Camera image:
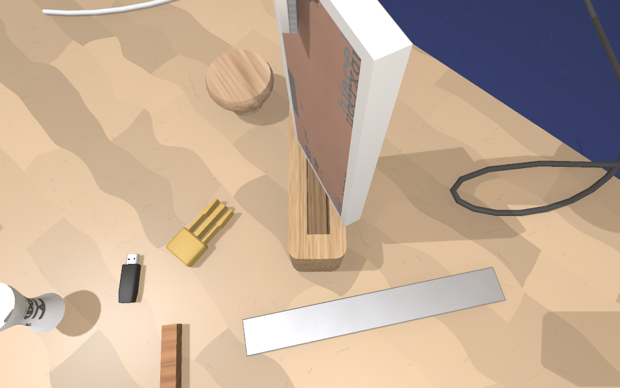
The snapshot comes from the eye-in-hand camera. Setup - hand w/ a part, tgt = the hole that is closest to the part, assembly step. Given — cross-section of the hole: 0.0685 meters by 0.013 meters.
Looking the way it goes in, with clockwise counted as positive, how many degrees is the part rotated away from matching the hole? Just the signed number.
-26
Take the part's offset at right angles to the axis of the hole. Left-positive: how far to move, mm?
5 mm
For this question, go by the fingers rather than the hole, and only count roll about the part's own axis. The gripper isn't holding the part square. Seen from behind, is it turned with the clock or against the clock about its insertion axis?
It's turned against the clock.
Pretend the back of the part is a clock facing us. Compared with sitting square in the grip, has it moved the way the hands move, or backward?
It has moved backward, 28°.
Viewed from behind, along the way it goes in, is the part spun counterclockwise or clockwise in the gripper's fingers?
counterclockwise
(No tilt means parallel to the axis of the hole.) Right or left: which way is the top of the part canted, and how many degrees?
Left, 2 degrees
